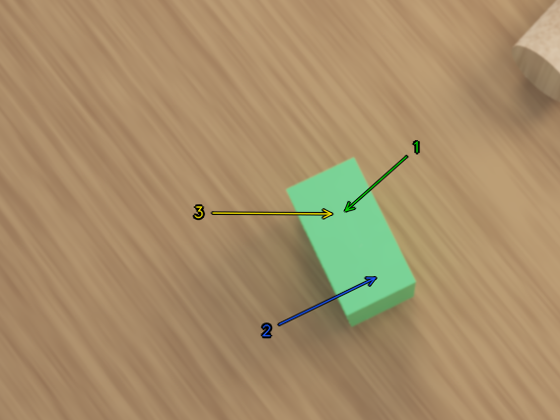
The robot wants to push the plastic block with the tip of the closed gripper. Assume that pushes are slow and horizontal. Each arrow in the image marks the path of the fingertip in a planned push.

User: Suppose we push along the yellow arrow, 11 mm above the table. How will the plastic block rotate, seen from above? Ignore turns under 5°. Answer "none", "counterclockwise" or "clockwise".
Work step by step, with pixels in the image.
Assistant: The push goes from (212, 212) to (331, 213).
In the image, it goes mostly right.
The center of mass is at (352, 245). Projected to the push's height, it's at (353, 249).
The push's line passes above the center of mass.
Pushing right, above the center of mass, turns it clockwise.
Answer: clockwise
